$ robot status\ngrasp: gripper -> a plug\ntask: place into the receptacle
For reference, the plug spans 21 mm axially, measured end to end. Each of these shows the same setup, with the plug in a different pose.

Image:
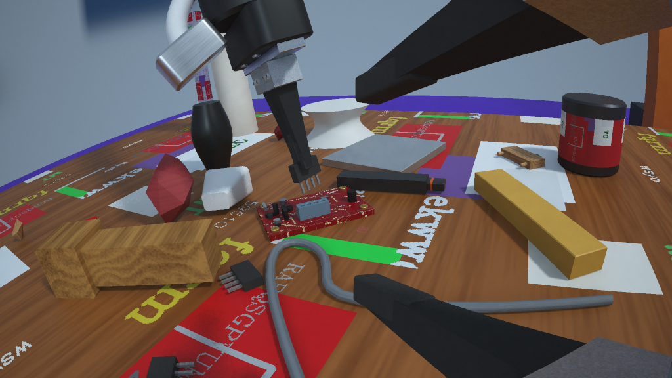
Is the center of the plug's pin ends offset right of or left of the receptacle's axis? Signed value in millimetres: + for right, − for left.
0.7

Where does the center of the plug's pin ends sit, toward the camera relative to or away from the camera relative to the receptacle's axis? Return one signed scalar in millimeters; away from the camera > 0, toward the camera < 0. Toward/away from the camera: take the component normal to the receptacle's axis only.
-2.6

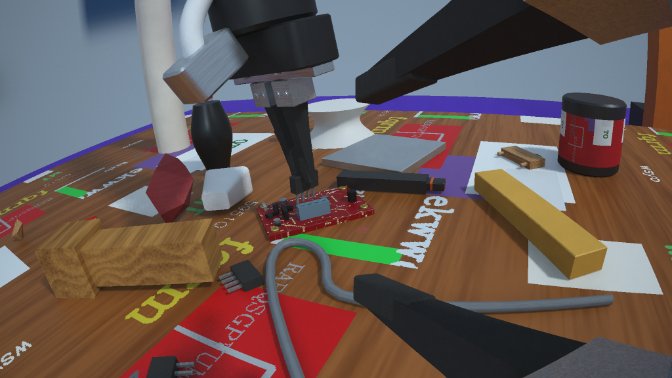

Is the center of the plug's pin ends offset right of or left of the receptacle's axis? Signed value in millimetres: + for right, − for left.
-4.6

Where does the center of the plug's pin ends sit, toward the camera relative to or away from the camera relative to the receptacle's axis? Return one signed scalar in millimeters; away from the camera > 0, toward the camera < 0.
5.8

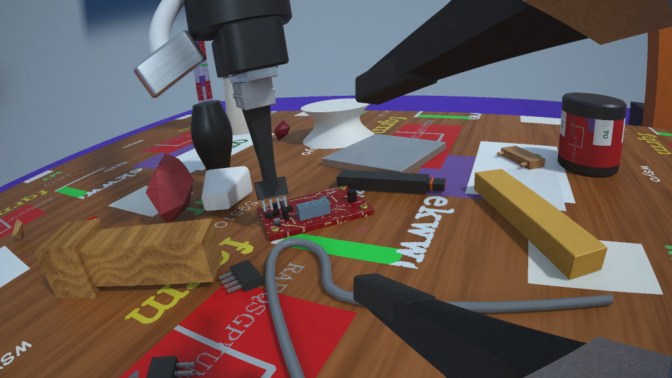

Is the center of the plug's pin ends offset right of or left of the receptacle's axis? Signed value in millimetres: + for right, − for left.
-26.1

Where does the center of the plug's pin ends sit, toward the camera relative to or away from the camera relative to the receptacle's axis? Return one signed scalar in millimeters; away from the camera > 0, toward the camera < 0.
-4.9

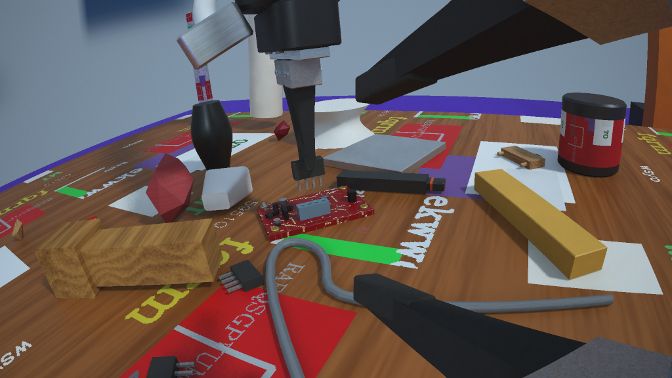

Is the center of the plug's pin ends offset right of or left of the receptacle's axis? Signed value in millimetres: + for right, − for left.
0.0

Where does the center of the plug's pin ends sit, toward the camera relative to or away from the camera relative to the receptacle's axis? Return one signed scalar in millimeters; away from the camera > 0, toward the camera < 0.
0.0

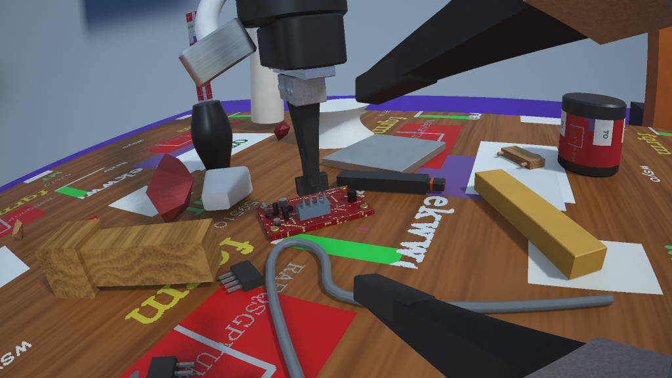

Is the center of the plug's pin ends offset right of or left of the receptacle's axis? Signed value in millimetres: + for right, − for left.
1.3

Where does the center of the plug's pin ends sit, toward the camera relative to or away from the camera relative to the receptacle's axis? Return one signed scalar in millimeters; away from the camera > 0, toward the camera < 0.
-4.6

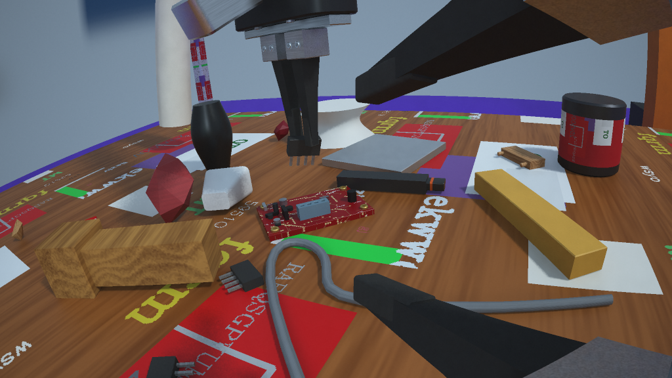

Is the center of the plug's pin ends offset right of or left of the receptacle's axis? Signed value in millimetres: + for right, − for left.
-4.0

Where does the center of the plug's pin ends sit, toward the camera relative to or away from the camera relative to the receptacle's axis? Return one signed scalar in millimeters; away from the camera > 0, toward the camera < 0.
-0.9

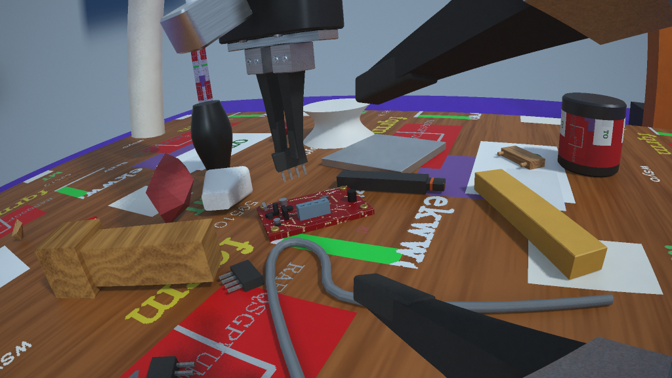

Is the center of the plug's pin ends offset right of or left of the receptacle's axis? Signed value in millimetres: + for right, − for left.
-9.4

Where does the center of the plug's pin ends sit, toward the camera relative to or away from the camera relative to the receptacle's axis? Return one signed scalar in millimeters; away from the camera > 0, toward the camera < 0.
-2.4

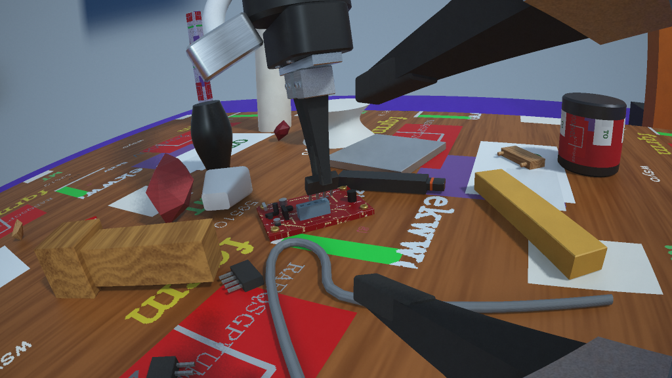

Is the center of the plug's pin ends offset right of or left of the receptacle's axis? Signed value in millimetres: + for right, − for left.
6.1

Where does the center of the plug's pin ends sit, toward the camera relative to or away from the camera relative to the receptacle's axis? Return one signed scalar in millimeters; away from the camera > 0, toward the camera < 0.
-5.0
